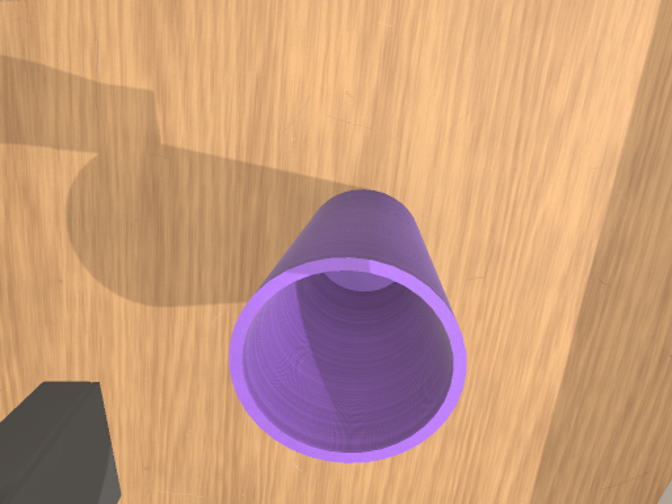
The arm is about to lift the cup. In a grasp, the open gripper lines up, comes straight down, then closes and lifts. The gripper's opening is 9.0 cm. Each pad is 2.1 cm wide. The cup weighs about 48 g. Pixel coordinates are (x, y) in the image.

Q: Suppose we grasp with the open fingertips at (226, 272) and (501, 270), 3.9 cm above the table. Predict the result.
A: It's held firmly, and lifts cleanly.
